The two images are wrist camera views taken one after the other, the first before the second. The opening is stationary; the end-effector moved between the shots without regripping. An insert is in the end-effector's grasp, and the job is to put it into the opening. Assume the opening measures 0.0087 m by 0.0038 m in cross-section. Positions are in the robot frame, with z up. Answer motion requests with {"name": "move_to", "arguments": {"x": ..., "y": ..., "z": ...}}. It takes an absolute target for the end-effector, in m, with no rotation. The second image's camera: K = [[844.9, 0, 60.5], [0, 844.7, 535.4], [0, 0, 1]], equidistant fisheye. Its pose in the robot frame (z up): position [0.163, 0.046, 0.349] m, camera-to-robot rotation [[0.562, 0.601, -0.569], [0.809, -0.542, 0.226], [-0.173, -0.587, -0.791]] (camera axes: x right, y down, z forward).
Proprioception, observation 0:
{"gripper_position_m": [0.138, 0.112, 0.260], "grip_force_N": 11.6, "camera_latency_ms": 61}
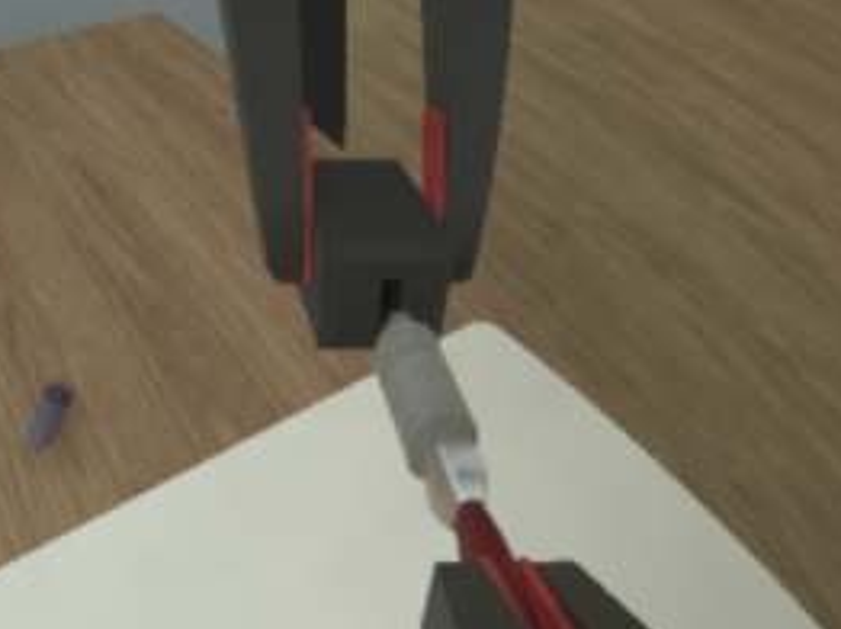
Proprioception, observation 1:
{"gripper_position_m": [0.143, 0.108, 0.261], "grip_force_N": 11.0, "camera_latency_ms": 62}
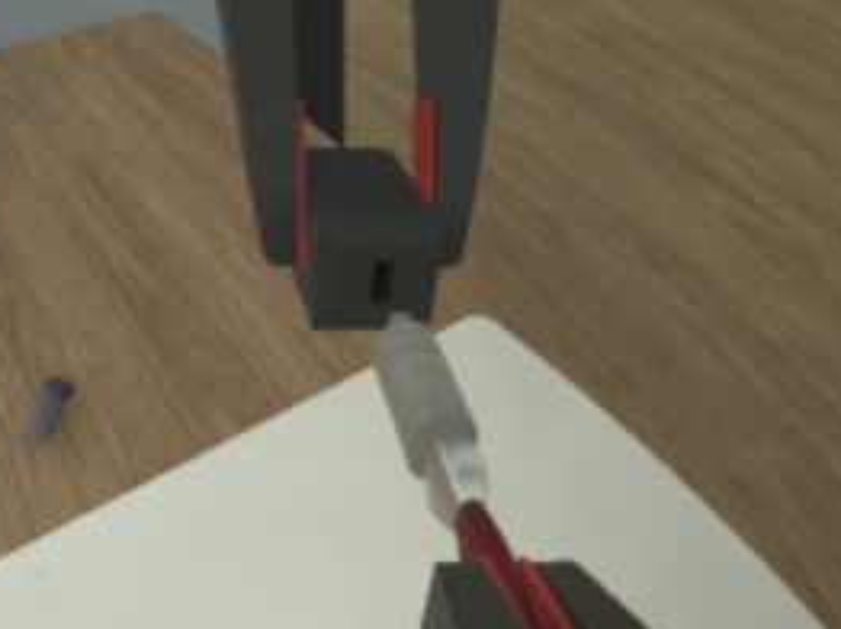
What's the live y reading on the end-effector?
0.108
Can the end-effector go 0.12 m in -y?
{"name": "move_to", "arguments": {"x": 0.143, "y": -0.012, "z": 0.261}}
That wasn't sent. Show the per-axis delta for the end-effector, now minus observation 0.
[0.005, -0.004, 0.001]
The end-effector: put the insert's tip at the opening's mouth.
{"name": "move_to", "arguments": {"x": 0.134, "y": 0.115, "z": 0.263}}
